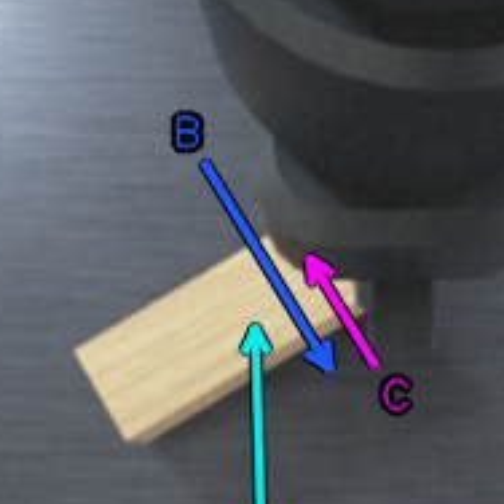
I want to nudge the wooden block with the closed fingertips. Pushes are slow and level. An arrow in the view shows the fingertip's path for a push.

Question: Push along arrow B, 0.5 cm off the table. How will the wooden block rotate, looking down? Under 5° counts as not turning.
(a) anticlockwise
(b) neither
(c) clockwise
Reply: c
